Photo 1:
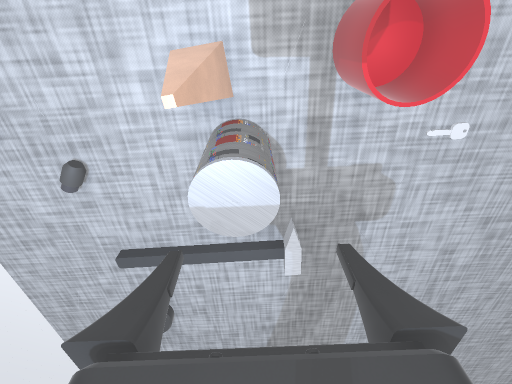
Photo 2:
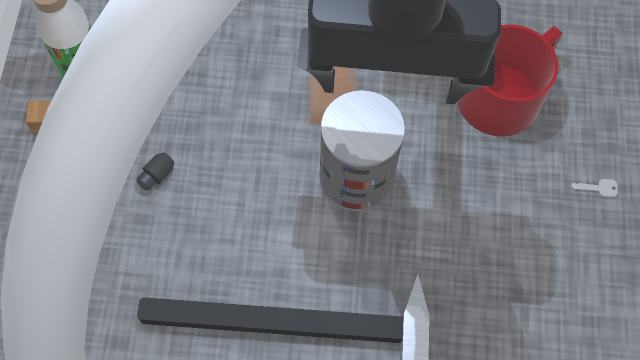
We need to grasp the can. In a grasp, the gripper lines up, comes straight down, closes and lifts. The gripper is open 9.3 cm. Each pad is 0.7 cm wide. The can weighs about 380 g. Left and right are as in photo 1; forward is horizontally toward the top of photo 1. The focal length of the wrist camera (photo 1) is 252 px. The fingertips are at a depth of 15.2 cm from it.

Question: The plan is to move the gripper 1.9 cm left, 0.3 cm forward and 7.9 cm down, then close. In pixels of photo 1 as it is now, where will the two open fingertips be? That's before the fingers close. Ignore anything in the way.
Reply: [181, 185] and [289, 180]

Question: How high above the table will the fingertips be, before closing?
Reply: 8.9 cm

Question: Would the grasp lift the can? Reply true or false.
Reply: true
